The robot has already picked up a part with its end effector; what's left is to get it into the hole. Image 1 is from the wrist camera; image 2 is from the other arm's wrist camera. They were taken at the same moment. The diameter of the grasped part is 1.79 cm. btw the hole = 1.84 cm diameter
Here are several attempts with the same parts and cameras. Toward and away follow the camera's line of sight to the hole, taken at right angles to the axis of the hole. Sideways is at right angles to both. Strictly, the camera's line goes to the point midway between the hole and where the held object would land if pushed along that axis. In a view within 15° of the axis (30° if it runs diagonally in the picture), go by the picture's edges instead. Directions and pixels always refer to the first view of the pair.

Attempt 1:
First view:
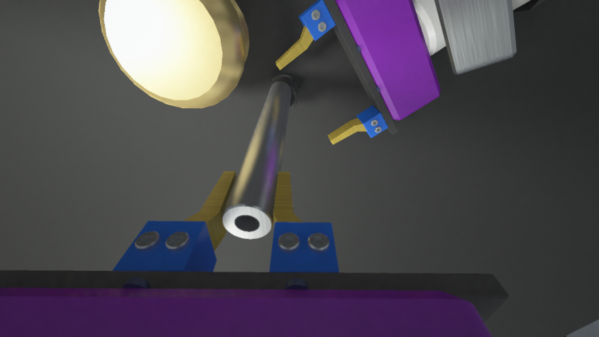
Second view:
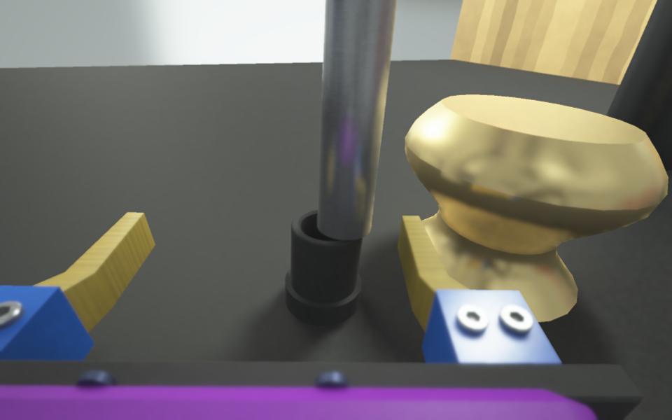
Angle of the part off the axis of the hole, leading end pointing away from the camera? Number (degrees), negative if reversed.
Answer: -3
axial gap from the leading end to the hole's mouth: 0.06 cm

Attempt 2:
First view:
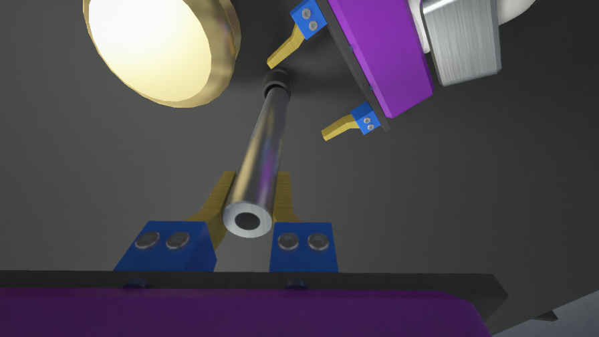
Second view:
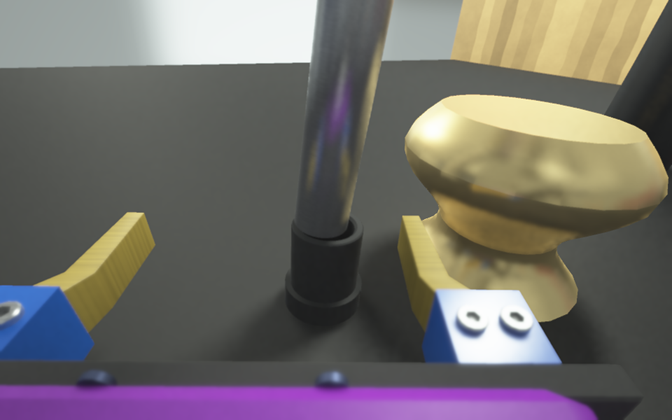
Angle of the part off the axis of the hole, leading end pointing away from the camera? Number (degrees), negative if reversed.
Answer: 5
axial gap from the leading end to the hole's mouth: 0.10 cm

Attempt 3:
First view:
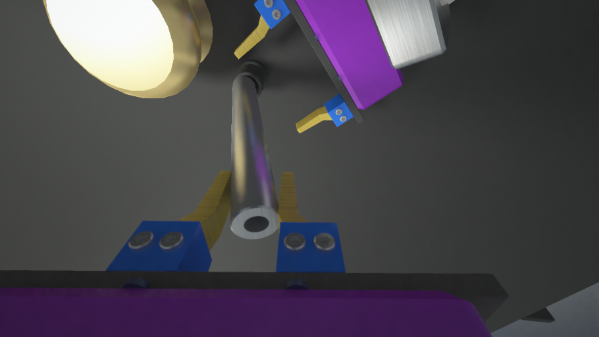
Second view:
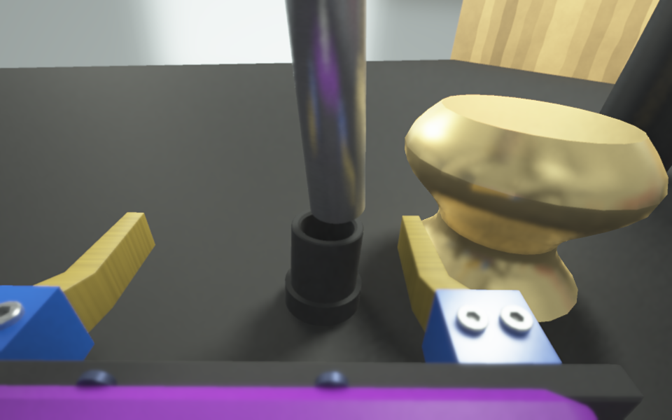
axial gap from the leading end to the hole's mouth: 0.77 cm

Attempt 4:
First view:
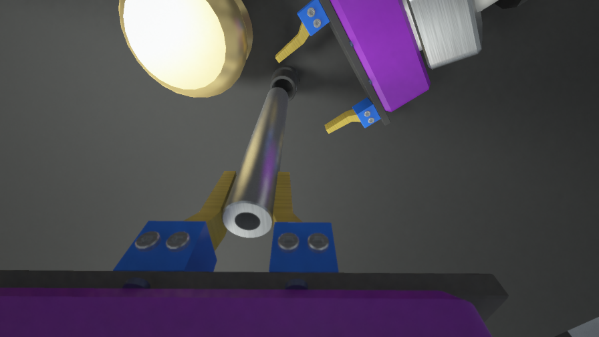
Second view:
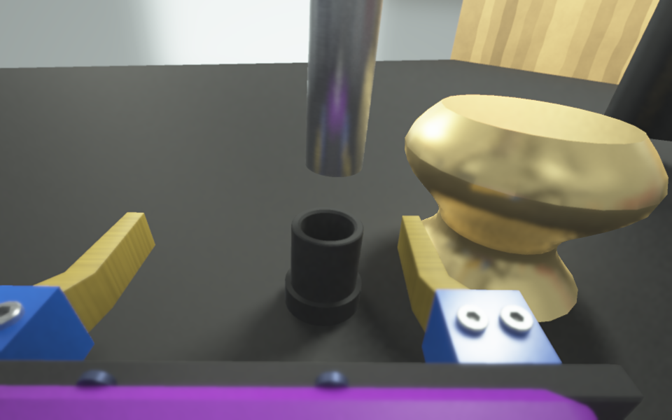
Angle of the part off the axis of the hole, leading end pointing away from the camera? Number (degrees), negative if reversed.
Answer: 2
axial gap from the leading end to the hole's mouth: 2.08 cm

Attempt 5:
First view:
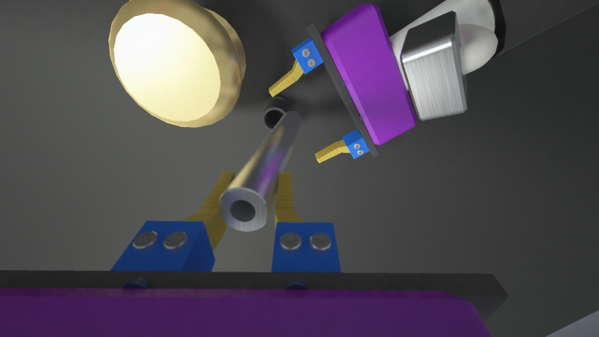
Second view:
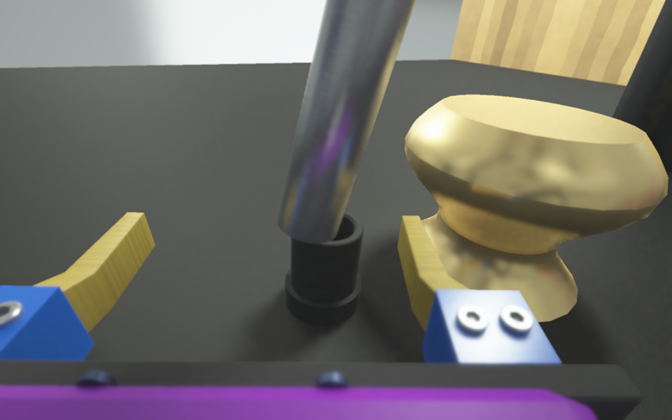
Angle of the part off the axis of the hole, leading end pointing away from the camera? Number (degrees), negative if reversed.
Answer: 9
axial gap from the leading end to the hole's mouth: 0.85 cm
